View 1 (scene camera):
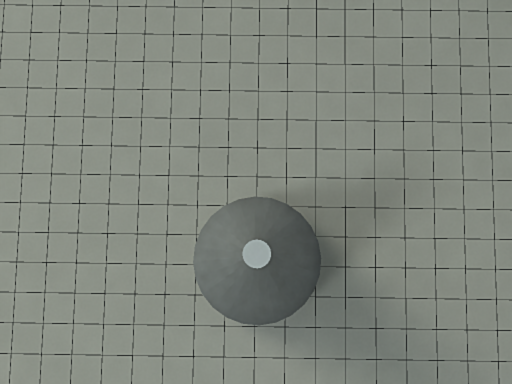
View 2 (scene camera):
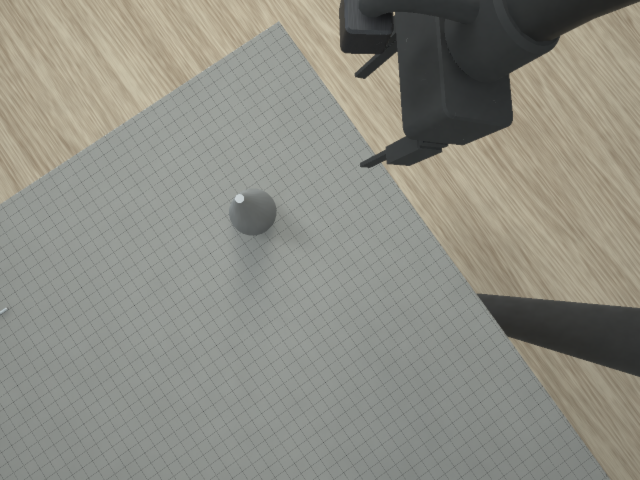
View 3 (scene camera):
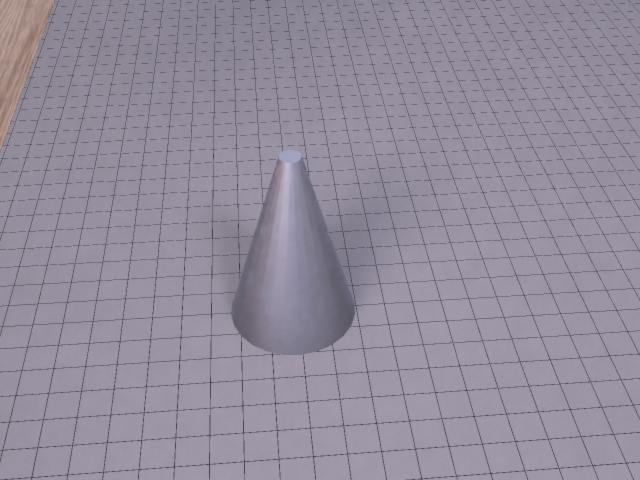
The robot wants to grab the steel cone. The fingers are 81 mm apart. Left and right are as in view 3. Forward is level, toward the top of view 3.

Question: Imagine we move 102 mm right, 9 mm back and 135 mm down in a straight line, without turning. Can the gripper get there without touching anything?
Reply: Yes.
